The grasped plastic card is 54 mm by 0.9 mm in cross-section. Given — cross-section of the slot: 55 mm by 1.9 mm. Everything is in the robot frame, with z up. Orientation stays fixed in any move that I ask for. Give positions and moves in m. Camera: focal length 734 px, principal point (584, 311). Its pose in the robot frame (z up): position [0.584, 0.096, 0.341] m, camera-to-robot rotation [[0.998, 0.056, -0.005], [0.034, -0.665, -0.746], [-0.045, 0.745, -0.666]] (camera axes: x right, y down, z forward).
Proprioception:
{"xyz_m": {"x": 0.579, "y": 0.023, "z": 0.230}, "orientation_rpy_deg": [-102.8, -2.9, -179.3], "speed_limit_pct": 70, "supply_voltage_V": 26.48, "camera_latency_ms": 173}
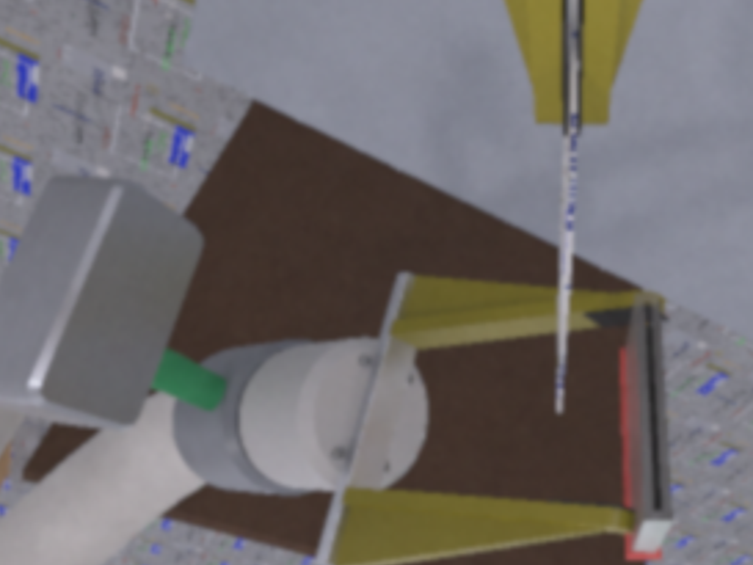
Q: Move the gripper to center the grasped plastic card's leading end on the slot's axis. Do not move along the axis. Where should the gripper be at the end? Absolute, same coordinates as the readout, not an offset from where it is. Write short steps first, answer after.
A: Now at {"x": 0.579, "y": 0.023, "z": 0.230}
Move by {"x": 0.024, "y": -0.005, "z": 0.020}
x: 0.579 + 0.024 = 0.603
y: 0.023 - 0.005 = 0.018
z: 0.230 + 0.020 = 0.250
Final answer: {"x": 0.603, "y": 0.018, "z": 0.250}

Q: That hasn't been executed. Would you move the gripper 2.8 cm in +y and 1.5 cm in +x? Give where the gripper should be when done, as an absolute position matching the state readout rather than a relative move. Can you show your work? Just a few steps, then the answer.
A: Now at {"x": 0.579, "y": 0.023, "z": 0.230}
Move by {"x": 0.015, "y": 0.028, "z": 0.000}
x: 0.579 + 0.015 = 0.594
y: 0.023 + 0.028 = 0.051
z: 0.230 + 0.000 = 0.230
Final answer: {"x": 0.594, "y": 0.051, "z": 0.230}
